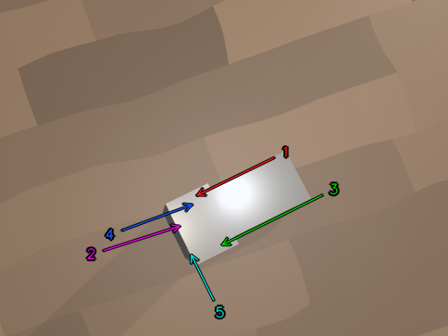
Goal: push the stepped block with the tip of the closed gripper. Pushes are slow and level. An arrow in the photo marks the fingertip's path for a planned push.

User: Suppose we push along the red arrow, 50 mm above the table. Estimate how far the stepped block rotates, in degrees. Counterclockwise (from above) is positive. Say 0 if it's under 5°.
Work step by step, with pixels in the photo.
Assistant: The push goes from (274, 157) to (197, 195).
In the photo, it goes mostly left.
The center of mass is at (219, 213). Projected to the push's height, it's at (231, 208).
The push's line passes above the center of mass.
Pushing left, above the center of mass, turns it counterclockwise.
Answer: 14
